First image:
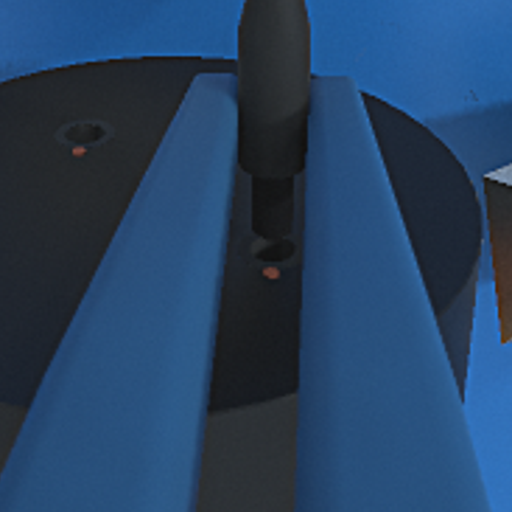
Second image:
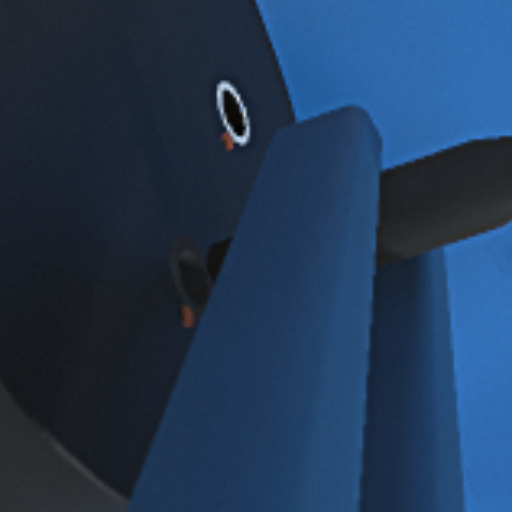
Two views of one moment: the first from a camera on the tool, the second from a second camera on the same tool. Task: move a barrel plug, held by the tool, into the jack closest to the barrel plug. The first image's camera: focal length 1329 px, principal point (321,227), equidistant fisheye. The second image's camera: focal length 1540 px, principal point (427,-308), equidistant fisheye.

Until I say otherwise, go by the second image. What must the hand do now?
It's lined up and straight, so guide it straight in.
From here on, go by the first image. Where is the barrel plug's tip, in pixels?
(272,232)
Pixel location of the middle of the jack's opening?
(272,249)
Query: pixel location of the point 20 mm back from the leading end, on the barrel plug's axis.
(273,99)
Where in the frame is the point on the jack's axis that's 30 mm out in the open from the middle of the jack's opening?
(274,46)
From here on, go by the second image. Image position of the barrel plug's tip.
(215,270)
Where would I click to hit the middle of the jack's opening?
(193,279)
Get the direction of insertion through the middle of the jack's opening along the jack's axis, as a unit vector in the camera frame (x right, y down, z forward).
[-0.91, 0.38, 0.15]
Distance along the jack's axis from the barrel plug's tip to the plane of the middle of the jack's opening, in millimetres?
2.5 mm
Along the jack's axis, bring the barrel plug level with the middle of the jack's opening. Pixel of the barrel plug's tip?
(193,276)
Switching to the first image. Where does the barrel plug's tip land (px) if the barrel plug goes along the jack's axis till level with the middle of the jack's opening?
(272,248)
